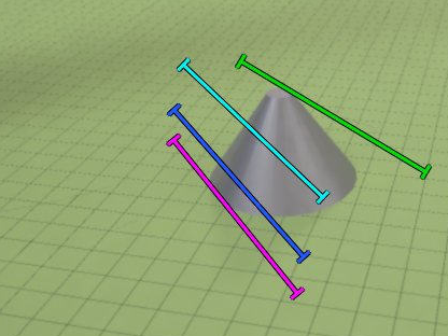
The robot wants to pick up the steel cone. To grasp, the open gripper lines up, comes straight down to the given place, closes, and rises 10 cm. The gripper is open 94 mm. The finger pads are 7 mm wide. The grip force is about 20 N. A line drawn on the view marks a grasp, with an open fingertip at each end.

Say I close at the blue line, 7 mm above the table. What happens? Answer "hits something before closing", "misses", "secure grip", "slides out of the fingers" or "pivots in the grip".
slides out of the fingers
